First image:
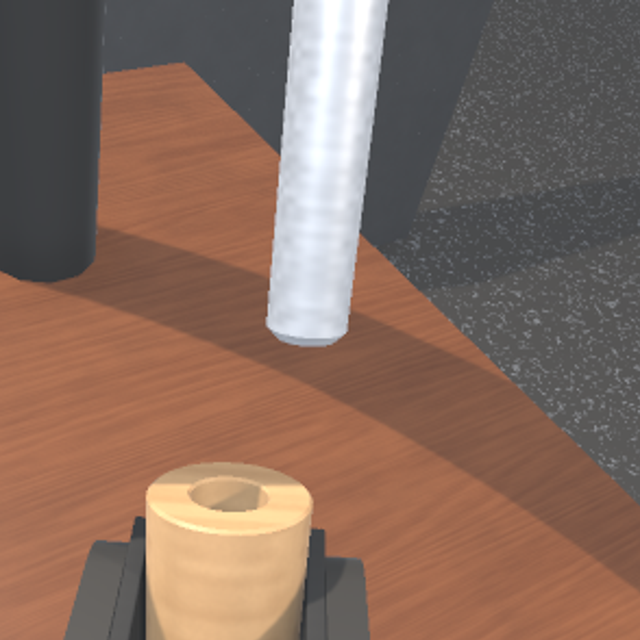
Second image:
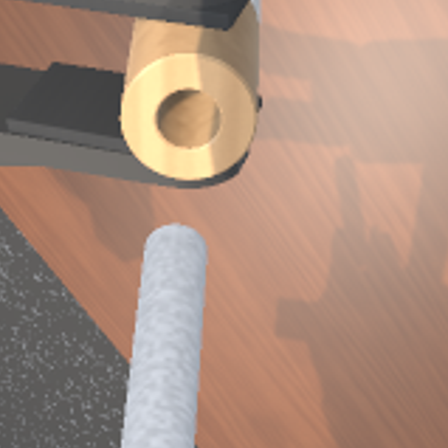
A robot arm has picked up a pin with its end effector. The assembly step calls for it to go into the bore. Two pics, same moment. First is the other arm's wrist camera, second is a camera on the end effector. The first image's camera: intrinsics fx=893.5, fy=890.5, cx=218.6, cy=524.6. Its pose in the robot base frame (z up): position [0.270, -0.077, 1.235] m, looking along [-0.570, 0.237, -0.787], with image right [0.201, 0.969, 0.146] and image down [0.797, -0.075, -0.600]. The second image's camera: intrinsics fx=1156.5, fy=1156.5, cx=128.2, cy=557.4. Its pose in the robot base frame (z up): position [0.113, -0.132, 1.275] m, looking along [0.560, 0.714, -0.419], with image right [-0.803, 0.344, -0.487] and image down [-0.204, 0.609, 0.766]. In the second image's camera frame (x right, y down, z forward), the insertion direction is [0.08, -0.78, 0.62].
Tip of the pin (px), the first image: (305, 338)
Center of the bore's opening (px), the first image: (229, 493)
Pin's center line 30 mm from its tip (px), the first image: (340, 8)
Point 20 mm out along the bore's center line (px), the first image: (238, 321)
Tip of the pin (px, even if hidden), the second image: (176, 245)
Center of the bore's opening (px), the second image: (188, 120)
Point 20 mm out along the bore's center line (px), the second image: (180, 205)
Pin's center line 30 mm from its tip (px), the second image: (161, 403)
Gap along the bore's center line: 19 mm
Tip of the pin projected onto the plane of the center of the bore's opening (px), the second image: (183, 165)
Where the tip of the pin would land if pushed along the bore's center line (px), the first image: (291, 500)
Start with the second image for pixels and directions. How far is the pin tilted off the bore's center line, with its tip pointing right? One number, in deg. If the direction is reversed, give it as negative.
0
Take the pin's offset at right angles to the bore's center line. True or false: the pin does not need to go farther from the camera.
True
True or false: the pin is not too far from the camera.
False
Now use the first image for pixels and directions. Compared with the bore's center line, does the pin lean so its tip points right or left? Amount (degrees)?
Left, 1°
